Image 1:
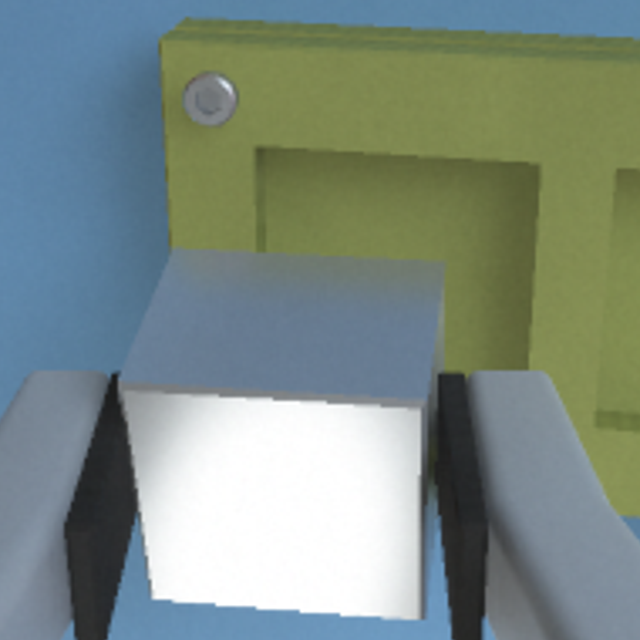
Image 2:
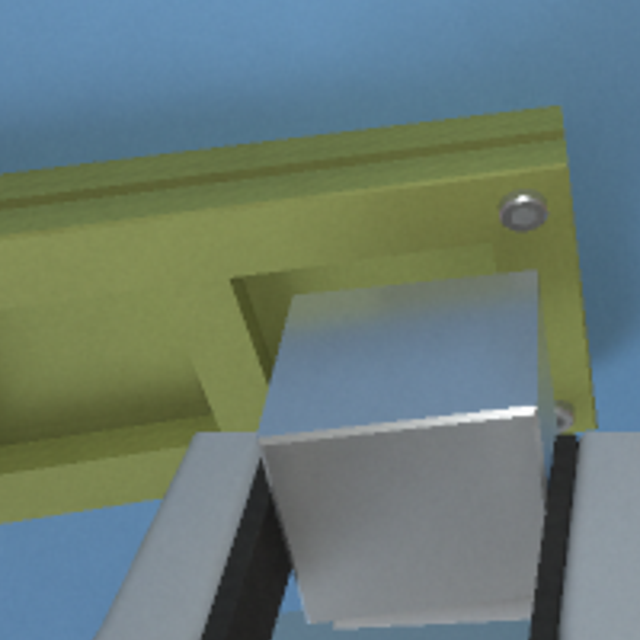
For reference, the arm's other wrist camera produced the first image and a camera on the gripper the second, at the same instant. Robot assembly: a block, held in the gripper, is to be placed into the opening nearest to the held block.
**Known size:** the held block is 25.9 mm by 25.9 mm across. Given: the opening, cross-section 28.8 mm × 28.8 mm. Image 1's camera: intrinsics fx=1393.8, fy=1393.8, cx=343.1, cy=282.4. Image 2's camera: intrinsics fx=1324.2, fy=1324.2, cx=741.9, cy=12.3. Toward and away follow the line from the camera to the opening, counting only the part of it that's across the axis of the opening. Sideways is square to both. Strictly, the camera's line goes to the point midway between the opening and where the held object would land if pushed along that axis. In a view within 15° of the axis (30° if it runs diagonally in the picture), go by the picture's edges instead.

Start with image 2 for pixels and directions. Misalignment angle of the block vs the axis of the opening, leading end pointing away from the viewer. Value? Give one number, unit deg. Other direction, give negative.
10.0
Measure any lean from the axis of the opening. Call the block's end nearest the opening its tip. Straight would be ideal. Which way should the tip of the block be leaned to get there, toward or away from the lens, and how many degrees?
Toward the lens, 10.0°
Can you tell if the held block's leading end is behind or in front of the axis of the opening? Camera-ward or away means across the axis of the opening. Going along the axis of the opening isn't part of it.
In front
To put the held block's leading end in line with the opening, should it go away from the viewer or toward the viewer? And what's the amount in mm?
5.6 mm away
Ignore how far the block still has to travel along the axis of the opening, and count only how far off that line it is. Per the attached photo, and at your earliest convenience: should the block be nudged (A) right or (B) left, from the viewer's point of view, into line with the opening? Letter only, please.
B
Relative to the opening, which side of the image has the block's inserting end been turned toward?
Right
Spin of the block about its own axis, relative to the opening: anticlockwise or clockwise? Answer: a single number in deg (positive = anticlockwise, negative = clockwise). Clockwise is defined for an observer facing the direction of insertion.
0.0
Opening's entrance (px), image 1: (392, 287)
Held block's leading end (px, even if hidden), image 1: (314, 360)
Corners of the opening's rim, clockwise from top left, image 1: (253, 145), (541, 163), (525, 421), (260, 397)
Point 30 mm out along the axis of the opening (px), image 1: (338, 430)
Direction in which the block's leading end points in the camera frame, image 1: [0.13, -0.56, 0.82]
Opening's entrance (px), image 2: (383, 340)
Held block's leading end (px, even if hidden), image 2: (433, 370)
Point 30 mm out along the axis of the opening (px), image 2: (376, 577)
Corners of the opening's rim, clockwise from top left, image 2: (228, 278), (491, 242), (518, 395), (284, 431)
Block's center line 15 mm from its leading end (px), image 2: (422, 472)
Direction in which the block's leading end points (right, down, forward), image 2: [-0.13, -0.46, 0.88]
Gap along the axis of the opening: 8.9 mm
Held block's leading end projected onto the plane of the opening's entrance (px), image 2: (433, 307)
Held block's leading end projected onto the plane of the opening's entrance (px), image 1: (331, 322)
